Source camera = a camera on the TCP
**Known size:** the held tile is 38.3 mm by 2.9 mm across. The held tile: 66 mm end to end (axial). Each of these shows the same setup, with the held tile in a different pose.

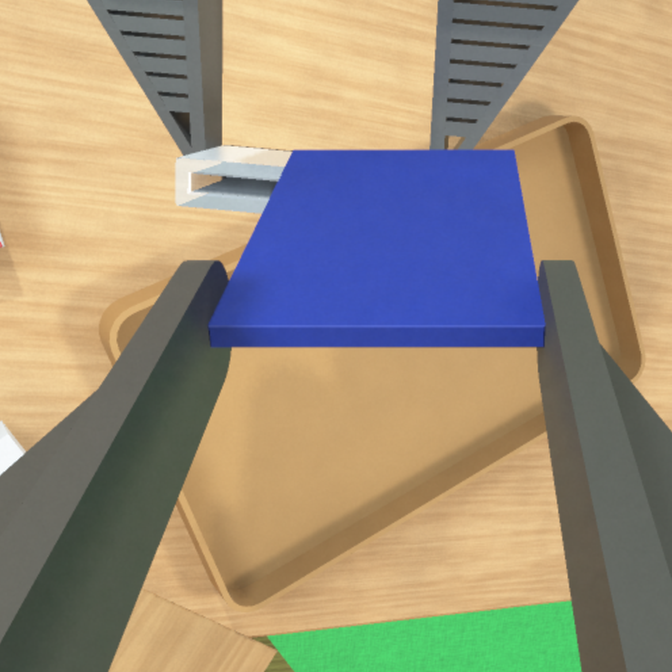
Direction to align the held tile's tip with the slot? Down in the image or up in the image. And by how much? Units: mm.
Down, 6.8 mm
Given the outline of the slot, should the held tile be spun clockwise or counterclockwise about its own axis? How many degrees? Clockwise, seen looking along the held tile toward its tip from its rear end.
Clockwise, 4°
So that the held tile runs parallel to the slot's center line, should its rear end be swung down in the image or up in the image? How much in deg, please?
Up, 13°
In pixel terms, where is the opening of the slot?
(296, 192)
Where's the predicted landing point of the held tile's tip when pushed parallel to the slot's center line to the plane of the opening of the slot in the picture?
(406, 155)
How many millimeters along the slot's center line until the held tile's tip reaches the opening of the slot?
Can't tell exactly when looking along the axis: probably 0 to 6 mm. A side view would help.

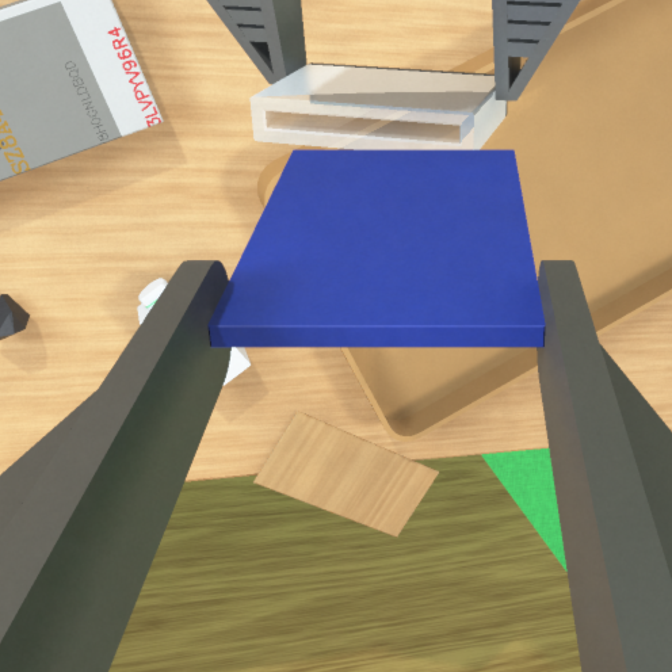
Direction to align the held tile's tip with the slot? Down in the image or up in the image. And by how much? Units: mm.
Up, 0.5 mm
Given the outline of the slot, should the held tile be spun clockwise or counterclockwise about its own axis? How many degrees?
0°
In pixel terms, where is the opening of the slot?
(359, 127)
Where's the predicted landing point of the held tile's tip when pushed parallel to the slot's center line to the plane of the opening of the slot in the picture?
(425, 135)
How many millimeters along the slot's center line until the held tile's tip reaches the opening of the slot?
13.4 mm
